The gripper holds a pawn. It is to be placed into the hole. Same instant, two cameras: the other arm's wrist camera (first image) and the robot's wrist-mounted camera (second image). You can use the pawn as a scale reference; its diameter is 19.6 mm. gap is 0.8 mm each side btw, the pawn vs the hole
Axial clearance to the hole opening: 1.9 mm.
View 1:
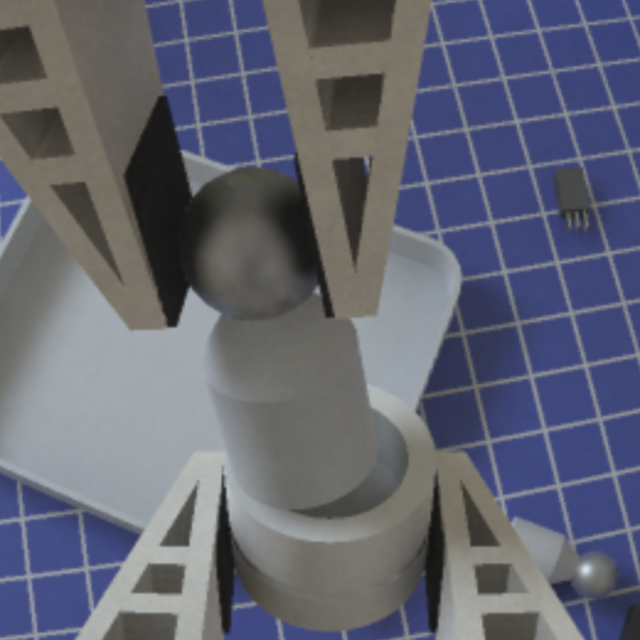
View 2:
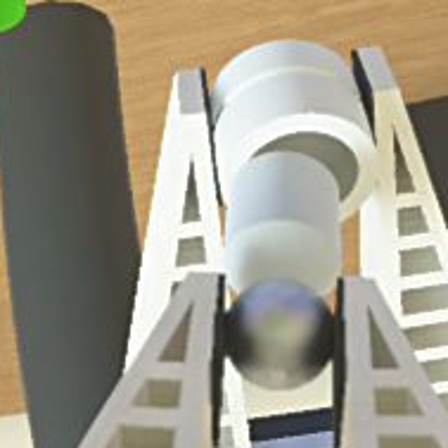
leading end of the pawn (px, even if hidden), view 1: (304, 457)
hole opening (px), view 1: (329, 456)
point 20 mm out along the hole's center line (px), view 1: (329, 352)
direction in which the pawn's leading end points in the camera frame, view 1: [0.15, 0.82, 0.55]
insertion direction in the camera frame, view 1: [0.00, 0.78, 0.63]
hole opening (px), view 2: (300, 177)
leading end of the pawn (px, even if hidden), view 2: (284, 194)
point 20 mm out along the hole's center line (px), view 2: (318, 257)
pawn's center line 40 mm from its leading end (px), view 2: (278, 358)
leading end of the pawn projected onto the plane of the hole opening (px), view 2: (282, 187)
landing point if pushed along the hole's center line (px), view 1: (304, 466)

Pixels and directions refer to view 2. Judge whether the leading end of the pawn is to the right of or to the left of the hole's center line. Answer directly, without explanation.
left

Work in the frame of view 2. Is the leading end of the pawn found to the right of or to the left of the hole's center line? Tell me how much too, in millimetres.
left, 3.5 mm

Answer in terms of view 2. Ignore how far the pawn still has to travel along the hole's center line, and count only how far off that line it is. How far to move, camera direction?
1.4 mm toward the camera.

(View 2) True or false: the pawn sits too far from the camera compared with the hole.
True

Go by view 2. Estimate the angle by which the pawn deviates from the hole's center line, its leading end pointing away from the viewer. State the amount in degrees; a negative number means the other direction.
6

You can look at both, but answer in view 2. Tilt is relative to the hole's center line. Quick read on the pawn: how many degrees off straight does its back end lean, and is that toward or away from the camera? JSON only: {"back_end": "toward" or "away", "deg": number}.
{"back_end": "toward", "deg": 6}

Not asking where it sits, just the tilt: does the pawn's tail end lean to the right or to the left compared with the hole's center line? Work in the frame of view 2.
left

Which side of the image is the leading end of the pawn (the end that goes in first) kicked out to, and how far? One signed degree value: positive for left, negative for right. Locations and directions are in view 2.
-8°
